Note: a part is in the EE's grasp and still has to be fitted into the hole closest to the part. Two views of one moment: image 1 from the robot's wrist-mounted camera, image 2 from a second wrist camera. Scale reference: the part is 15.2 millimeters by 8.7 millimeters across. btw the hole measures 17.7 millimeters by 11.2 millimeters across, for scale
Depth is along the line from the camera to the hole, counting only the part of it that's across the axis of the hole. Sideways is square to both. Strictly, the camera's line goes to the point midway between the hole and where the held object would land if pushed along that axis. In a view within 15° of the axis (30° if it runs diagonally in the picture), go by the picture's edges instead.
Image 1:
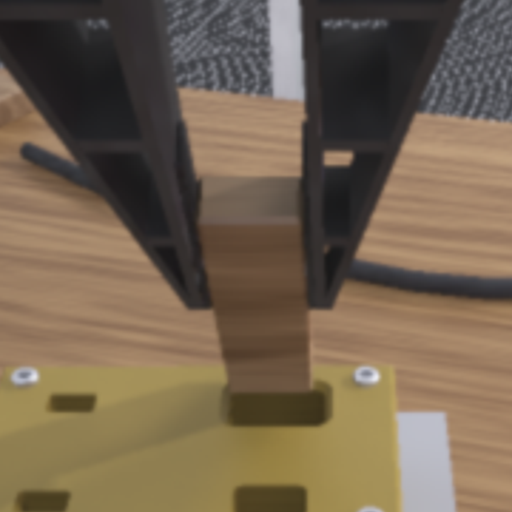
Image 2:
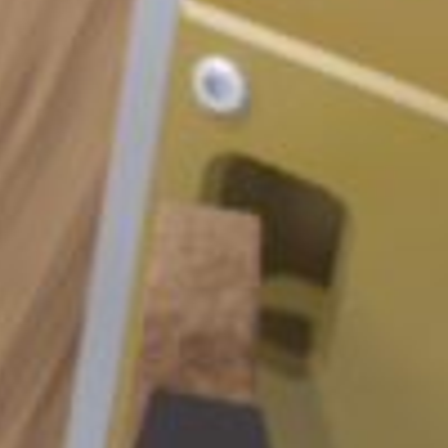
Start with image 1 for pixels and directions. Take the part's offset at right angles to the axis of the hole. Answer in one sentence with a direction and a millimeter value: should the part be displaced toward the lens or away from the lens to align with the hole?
It should be displaced 5 mm toward the lens.
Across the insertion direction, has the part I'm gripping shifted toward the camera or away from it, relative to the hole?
It has shifted away from the camera.
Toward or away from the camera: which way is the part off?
Away from the camera
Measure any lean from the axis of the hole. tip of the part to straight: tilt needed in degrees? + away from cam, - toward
-21°
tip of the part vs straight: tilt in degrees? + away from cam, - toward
+21°
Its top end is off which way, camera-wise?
Toward the camera.
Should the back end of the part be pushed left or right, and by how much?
Right, 2°
